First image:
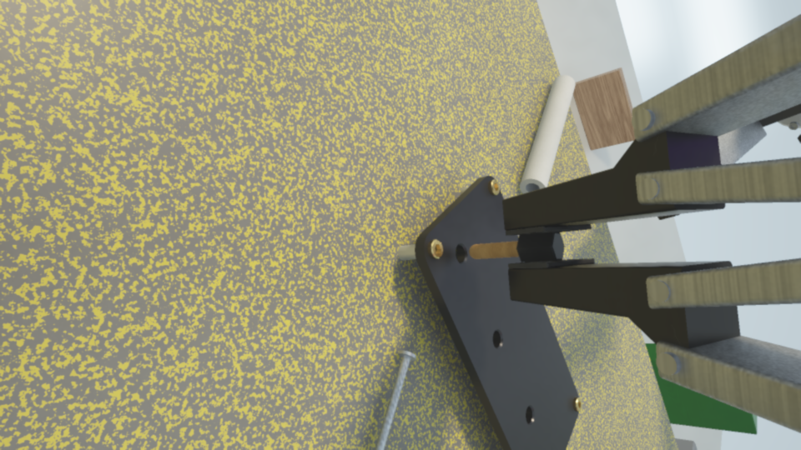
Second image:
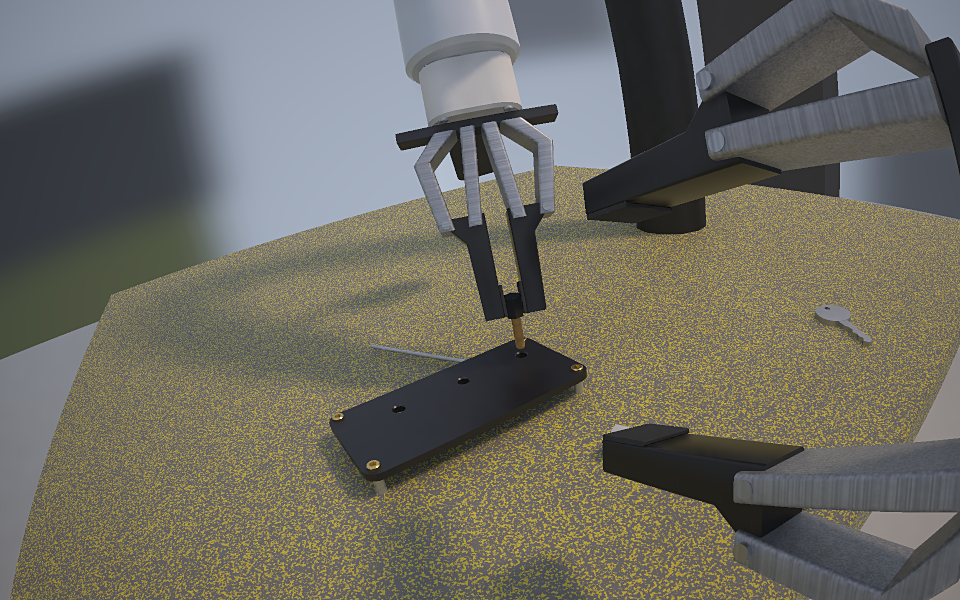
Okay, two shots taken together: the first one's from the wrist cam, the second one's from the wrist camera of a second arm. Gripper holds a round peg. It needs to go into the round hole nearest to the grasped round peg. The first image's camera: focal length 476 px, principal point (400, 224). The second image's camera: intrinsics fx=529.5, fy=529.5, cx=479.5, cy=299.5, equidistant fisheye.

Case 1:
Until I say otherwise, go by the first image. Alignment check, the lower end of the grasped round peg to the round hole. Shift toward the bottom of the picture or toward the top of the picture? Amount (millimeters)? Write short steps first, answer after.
Tip at (470, 252), round hole at (461, 253)
Gap along the axis ≈ 3.7 mm
Pushed straight in, it lands at (461, 253)
Its miss has a component of 0.7 px toward the top of the picture
Scale that way ≈ 2.86 px/mm
Offset = 0.7 / 2.86 = 0.2 mm
Answer: 0.2 mm down
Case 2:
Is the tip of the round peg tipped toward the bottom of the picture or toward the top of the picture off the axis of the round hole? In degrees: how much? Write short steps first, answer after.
Tip at (470, 252)
30 mm back along its center line: (553, 246)
If it were straight, that would be at (553, 242)
The difference has a component of 3.5 px toward the bottom of the picture
At about 3.3 px/mm, that's 3.5 / 3.3 = 1.1 mm
Its rear end leans asin(1.1 / 30) = 2° that way, so its tip points toward the top of the picture
Answer: 2° up
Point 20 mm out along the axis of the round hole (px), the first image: (513, 248)
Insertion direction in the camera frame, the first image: [-0.75, 0.13, 0.65]
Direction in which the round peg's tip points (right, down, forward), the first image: [-0.75, 0.09, 0.66]
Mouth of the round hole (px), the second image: (521, 354)
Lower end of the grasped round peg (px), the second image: (521, 348)
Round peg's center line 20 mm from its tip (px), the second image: (515, 315)
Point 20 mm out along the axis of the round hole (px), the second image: (517, 321)
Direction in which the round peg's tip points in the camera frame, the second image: [0.18, 0.91, 0.36]
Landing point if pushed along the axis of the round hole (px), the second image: (521, 354)
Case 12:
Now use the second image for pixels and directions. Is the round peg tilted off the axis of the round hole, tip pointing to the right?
Yes
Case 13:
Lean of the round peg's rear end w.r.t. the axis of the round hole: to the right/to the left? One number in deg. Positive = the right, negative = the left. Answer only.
-2
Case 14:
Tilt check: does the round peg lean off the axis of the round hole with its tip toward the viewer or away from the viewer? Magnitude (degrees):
0°
